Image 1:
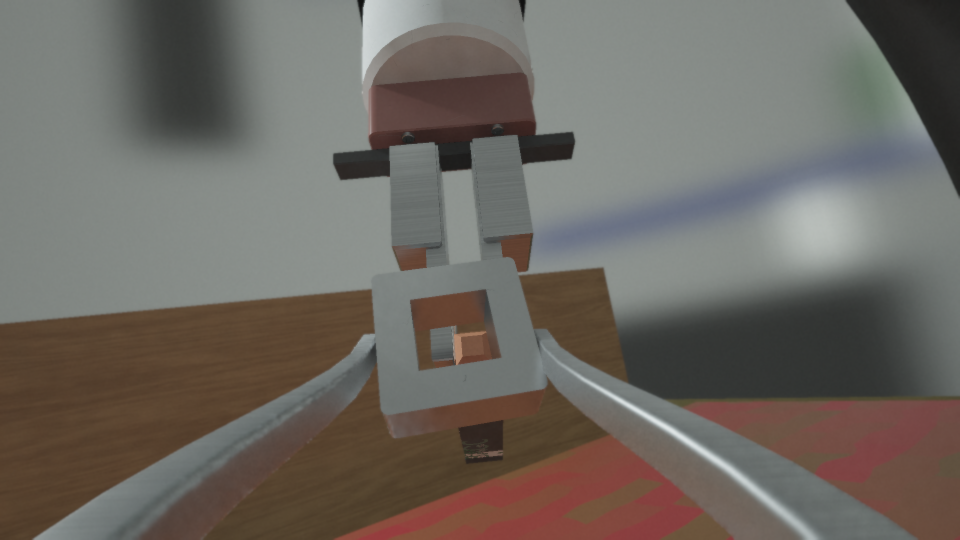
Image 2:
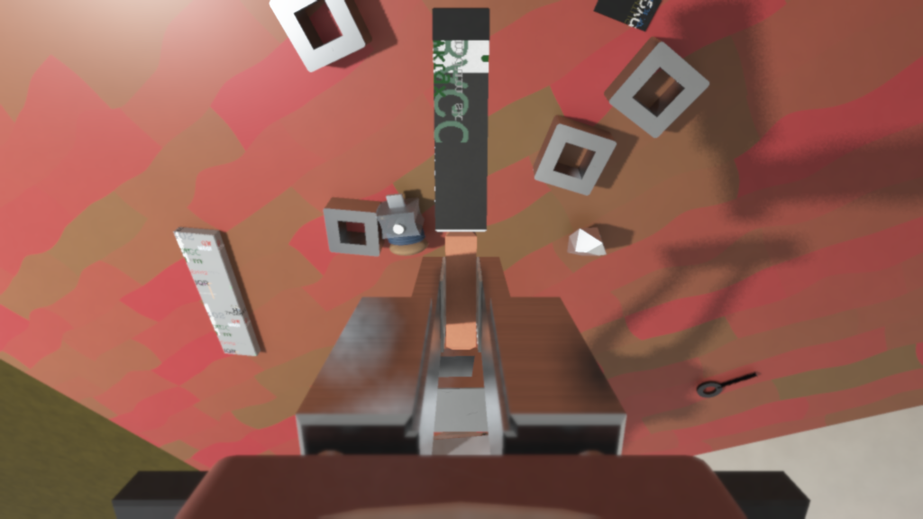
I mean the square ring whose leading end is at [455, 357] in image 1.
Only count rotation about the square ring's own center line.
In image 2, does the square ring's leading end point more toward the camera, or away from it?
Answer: Toward
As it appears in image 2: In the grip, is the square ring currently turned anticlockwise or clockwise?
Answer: Clockwise
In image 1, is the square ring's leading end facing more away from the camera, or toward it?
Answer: Away
